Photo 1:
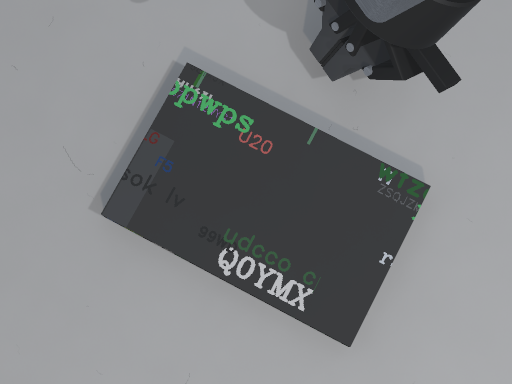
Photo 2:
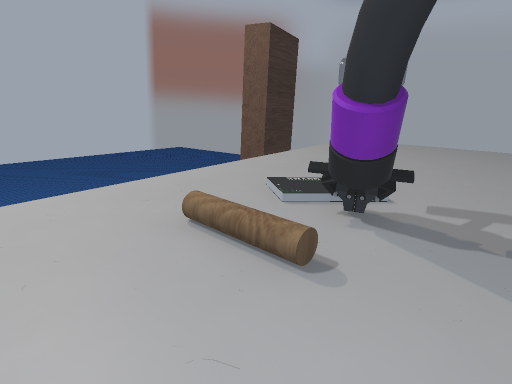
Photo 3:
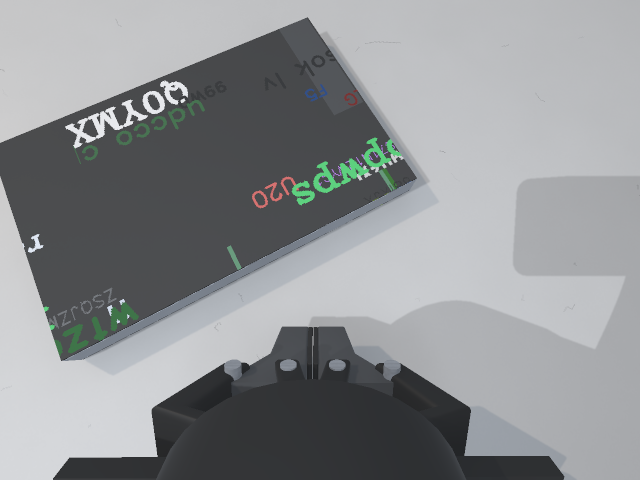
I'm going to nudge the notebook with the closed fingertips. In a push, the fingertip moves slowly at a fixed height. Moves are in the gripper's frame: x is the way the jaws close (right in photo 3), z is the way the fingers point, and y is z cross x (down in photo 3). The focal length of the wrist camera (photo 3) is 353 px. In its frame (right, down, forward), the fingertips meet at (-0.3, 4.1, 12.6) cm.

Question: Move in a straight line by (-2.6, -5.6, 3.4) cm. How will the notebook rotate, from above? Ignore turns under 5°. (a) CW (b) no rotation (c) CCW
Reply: c
